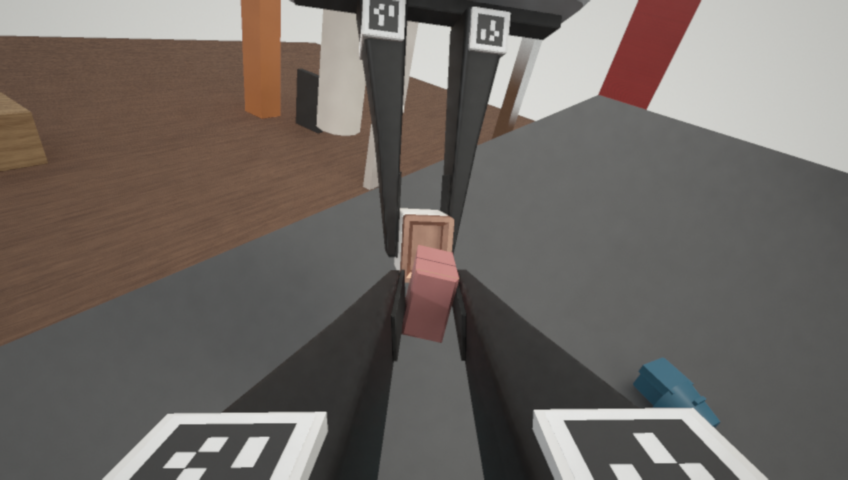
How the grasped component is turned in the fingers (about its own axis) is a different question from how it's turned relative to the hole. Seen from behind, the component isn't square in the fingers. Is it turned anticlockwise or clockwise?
clockwise

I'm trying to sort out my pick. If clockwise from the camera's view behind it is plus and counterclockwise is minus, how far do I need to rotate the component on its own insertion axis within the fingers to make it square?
-14.0°

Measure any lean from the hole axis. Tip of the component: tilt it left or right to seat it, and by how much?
Left by 11.4°

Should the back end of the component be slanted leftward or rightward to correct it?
It should be slanted rightward.

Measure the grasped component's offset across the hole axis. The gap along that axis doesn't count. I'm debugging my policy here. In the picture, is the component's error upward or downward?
Downward

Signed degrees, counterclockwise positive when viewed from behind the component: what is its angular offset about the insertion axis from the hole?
-9.4

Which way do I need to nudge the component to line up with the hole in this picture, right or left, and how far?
Right, 5.9 mm

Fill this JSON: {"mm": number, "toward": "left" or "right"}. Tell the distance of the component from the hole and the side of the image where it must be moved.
{"mm": 5.9, "toward": "right"}
